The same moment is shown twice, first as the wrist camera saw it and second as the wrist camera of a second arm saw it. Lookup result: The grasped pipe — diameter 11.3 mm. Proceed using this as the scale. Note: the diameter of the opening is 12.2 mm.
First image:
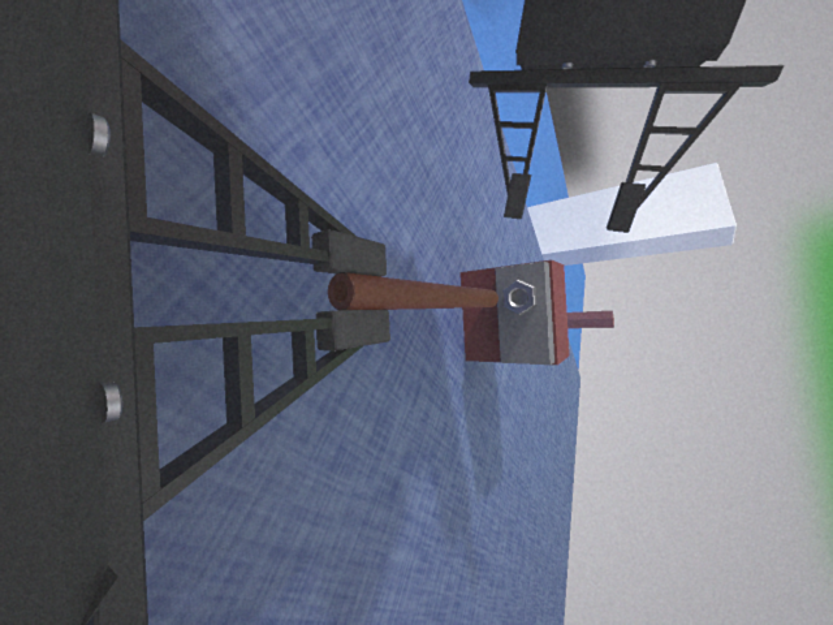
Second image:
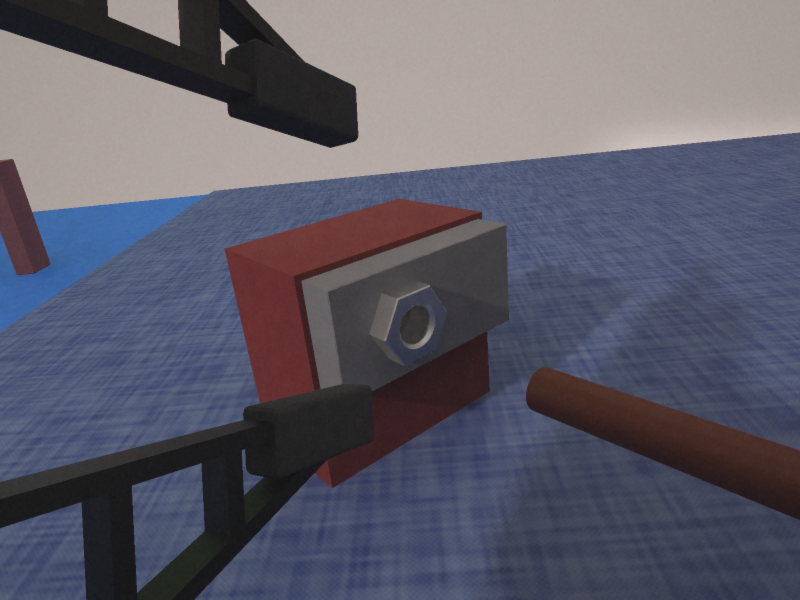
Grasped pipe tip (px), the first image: [489, 298]
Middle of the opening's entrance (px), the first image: [518, 297]
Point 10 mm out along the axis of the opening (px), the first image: [513, 297]
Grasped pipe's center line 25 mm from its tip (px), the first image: [475, 297]
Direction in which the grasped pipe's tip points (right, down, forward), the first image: [0.55, -0.02, 0.84]
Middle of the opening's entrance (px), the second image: [417, 326]
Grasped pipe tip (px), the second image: [540, 389]
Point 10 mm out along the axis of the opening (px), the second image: [441, 335]
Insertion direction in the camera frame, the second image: [-0.65, -0.23, 0.73]
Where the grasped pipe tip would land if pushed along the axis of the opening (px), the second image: [420, 338]
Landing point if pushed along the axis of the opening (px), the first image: [512, 298]
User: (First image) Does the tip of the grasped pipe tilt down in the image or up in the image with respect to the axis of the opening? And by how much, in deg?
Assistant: 1° down
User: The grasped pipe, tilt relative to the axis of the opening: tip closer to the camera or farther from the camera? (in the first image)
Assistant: Farther
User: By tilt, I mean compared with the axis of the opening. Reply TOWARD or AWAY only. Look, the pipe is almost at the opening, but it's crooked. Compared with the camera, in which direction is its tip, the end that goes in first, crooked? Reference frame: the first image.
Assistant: AWAY
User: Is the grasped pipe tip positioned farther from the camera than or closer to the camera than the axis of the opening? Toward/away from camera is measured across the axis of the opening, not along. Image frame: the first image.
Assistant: Farther
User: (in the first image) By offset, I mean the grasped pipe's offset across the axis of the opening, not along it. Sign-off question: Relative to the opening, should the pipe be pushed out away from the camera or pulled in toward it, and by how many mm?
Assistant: In toward the camera, 4 mm
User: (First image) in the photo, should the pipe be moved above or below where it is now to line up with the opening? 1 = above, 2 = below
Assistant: 1
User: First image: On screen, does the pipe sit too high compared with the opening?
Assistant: No
